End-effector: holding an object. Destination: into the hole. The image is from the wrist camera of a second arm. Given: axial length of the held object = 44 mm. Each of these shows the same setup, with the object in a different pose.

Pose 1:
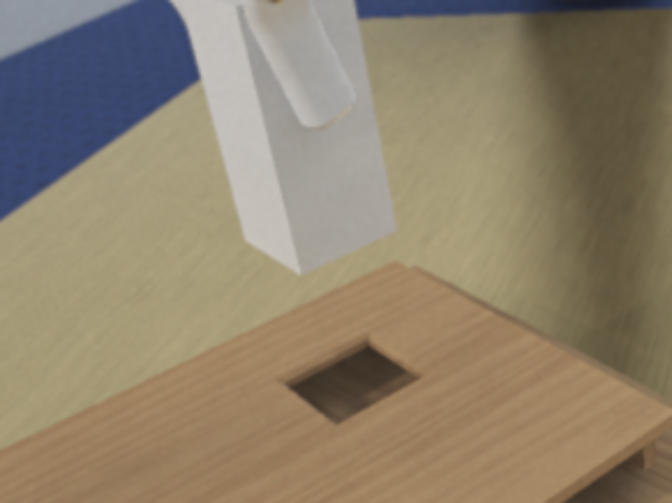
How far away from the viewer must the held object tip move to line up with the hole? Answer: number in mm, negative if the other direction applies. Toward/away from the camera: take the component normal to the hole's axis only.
0.0

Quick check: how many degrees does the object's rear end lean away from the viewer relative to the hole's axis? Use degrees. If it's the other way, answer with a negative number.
0

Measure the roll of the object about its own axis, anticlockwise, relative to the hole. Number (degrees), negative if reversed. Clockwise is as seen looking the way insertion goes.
0

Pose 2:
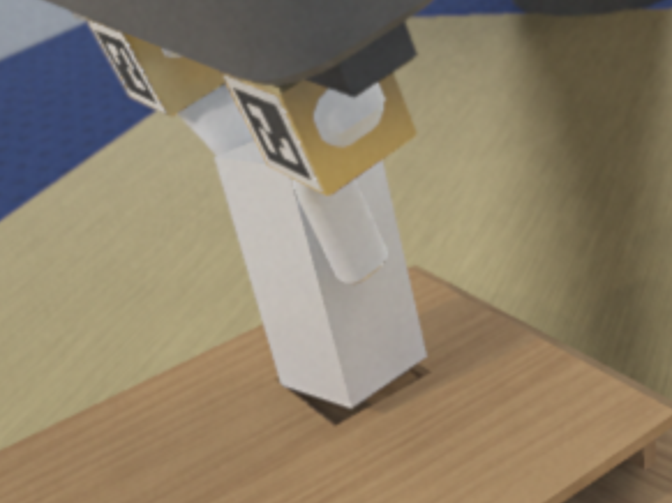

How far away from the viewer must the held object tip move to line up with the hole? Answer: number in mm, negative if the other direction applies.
2.4

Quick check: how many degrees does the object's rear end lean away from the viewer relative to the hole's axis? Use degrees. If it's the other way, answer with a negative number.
6

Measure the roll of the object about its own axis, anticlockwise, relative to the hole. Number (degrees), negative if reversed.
11

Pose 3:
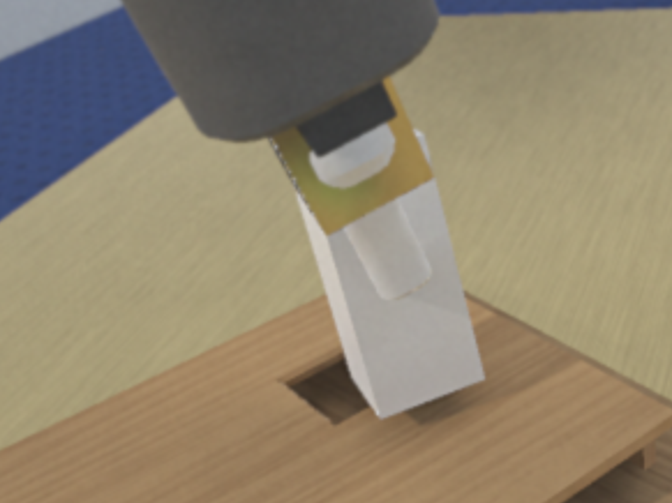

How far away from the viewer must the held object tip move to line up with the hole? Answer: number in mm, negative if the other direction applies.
11.0

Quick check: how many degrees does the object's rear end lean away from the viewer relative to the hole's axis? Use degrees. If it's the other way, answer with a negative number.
8

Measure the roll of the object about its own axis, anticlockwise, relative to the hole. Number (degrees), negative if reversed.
-16

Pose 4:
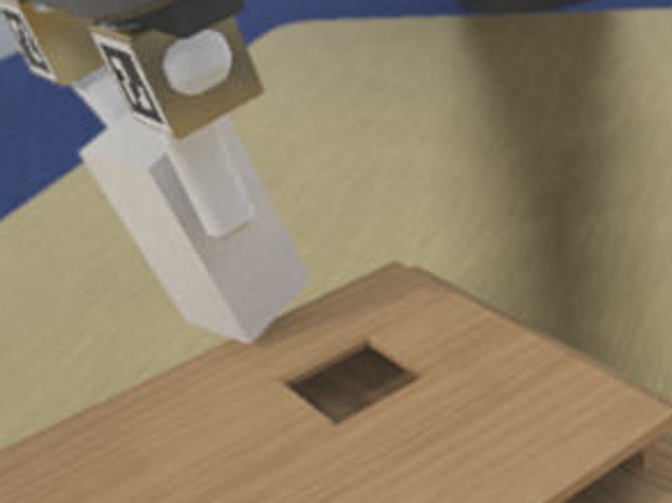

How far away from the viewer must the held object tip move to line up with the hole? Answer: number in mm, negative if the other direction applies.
-31.1

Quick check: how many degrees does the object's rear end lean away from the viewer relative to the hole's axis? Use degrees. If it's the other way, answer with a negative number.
-9

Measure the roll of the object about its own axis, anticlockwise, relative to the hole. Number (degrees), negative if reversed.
15

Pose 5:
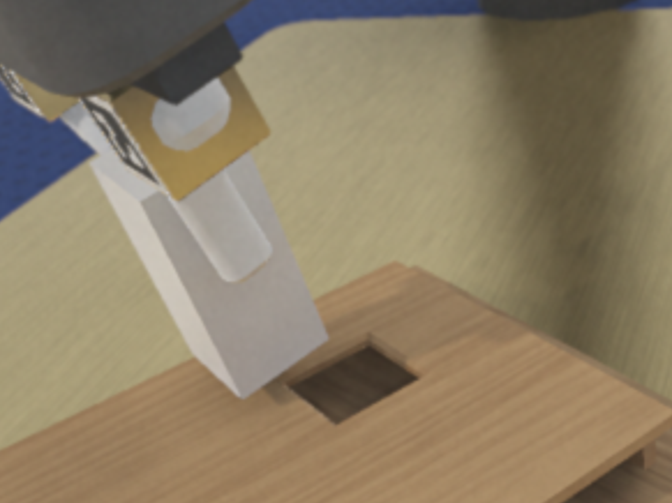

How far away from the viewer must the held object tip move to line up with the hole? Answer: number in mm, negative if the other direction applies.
-7.2

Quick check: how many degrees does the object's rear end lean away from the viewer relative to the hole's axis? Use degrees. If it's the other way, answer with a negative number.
-8

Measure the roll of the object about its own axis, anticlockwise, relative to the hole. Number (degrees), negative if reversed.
0

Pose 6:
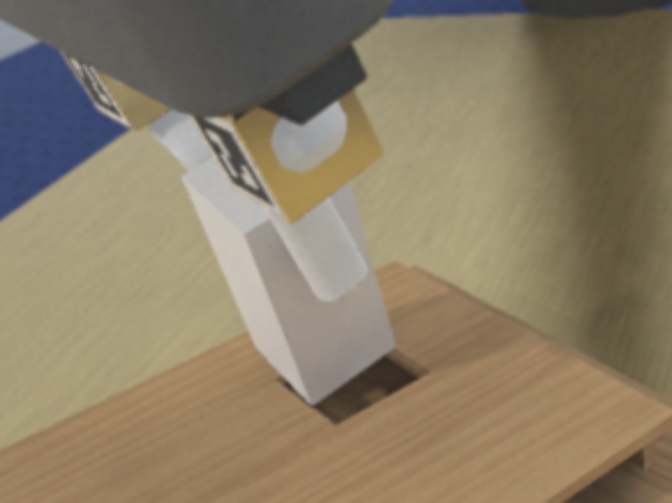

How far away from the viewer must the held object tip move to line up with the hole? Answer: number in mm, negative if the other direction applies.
-5.4

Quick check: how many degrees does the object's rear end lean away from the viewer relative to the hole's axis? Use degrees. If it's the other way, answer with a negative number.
-17

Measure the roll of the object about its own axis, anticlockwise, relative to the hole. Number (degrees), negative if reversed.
-1

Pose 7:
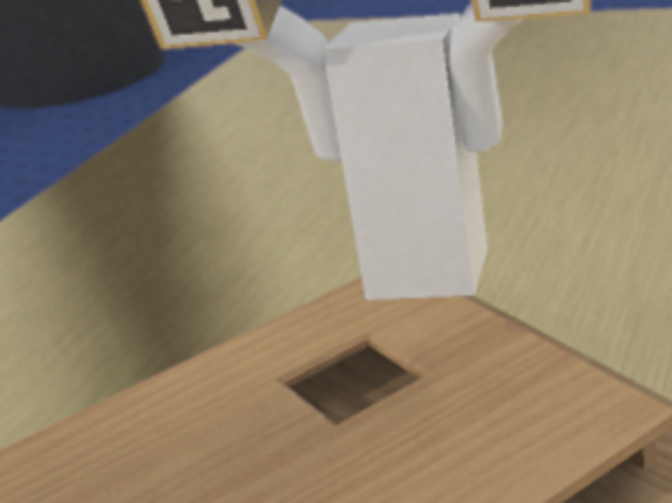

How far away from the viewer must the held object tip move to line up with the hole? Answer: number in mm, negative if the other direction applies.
-1.4

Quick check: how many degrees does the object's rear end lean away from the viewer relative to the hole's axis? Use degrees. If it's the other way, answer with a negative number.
5

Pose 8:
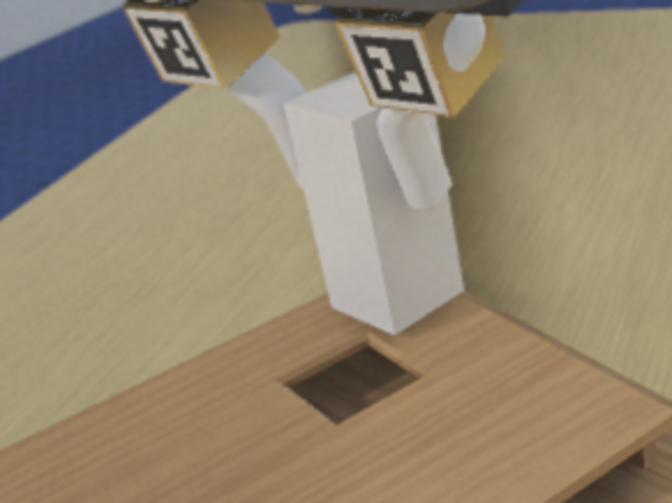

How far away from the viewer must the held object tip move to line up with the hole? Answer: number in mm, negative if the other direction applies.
-20.6

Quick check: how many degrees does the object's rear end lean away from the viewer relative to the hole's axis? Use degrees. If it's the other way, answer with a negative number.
0

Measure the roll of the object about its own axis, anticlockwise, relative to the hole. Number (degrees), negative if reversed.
8
